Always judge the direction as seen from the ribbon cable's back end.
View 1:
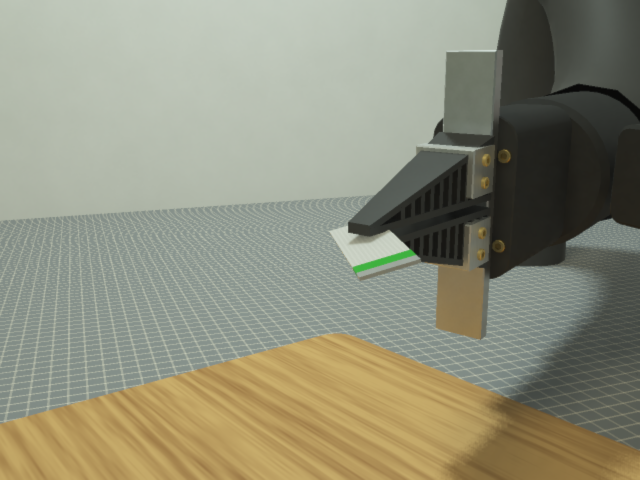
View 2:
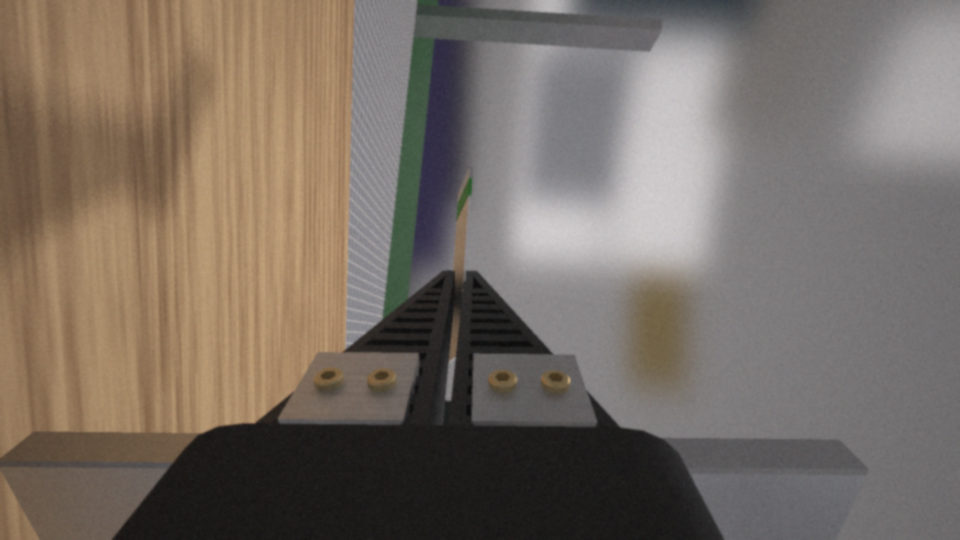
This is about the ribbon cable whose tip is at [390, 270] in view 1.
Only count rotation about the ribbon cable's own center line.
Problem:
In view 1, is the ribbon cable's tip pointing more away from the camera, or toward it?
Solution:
Toward
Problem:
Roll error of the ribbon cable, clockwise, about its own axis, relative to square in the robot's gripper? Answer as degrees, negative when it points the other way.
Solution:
15
